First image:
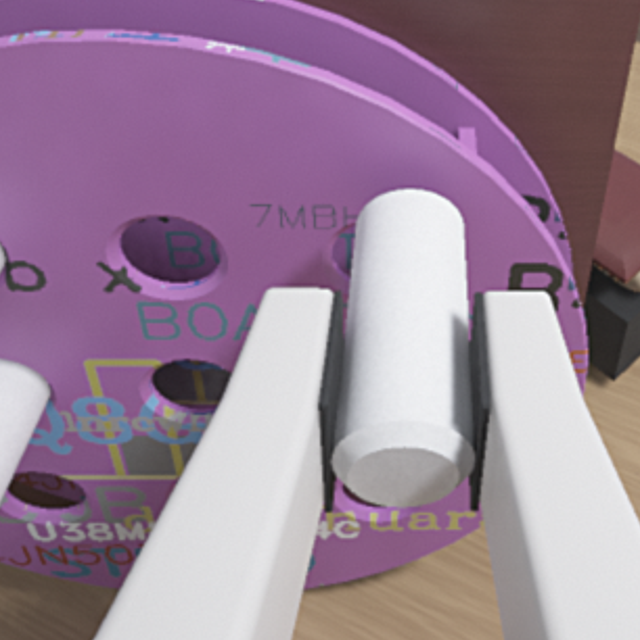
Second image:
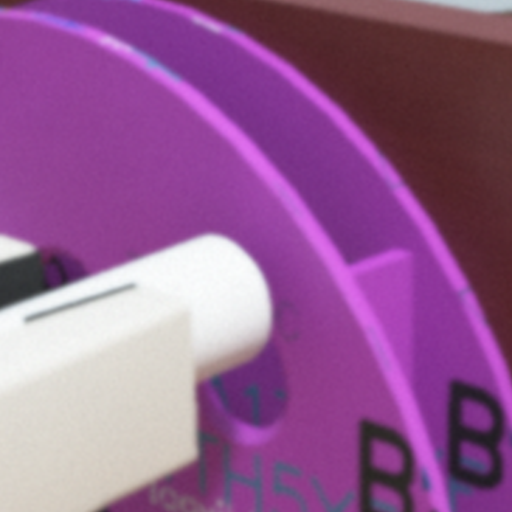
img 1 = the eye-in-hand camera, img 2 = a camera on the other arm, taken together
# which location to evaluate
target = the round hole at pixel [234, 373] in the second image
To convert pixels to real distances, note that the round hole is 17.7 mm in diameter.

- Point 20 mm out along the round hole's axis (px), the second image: (126, 416)
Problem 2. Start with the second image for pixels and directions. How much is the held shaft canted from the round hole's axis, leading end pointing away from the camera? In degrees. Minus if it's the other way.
-0.8
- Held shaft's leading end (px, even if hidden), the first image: (410, 220)
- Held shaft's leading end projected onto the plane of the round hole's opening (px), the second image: (257, 287)
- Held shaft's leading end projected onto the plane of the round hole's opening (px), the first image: (410, 202)
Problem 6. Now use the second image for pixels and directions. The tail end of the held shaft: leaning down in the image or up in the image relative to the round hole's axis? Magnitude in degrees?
Down, 1.9°
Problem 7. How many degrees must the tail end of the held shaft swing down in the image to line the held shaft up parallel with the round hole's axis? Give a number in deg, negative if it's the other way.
-1.9
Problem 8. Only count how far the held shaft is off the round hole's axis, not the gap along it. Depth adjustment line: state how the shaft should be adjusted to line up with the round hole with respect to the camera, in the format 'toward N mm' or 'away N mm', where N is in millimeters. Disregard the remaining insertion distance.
away 11.0 mm
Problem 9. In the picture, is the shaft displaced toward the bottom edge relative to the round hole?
No
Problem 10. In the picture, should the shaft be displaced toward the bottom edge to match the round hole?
Yes
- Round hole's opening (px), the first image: (380, 261)
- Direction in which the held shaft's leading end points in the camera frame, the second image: [0.68, -0.31, 0.67]
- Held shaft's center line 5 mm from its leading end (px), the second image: (207, 306)
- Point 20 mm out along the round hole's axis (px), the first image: (373, 355)
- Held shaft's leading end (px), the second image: (234, 295)
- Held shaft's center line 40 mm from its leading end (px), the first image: (404, 453)
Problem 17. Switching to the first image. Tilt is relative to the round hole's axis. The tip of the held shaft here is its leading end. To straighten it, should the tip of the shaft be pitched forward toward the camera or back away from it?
The tip should be pitched back away from the camera.
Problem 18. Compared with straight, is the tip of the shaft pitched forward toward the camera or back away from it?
The tip is pitched forward toward the camera.
